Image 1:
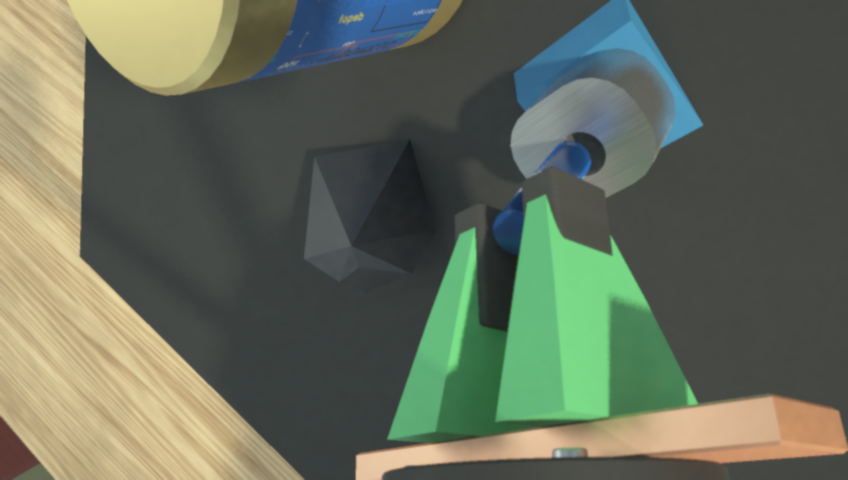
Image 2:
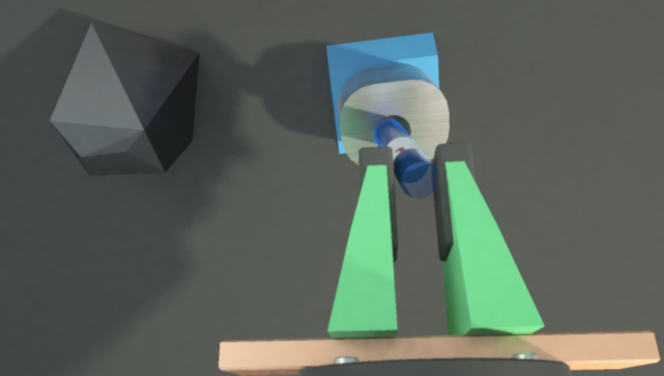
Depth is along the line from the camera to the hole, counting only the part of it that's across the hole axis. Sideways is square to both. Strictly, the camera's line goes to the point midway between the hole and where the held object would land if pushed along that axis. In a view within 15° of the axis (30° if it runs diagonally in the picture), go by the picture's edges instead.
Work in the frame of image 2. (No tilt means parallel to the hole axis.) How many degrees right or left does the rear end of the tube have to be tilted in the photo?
5.2° left.
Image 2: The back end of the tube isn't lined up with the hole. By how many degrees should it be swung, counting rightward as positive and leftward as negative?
-5.2°
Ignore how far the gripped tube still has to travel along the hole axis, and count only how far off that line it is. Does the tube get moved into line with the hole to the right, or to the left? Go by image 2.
right
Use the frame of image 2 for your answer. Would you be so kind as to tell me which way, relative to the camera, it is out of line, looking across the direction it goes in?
Toward the camera
